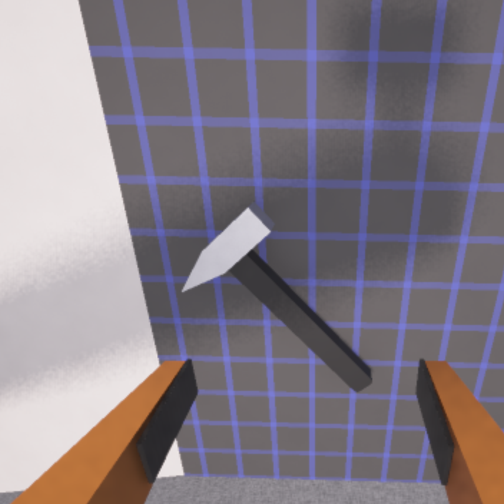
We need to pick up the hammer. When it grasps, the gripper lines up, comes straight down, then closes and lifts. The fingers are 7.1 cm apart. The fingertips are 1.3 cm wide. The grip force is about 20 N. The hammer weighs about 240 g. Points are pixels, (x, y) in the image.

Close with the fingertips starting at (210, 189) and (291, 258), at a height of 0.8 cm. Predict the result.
It's held firmly, and lifts cleanly.
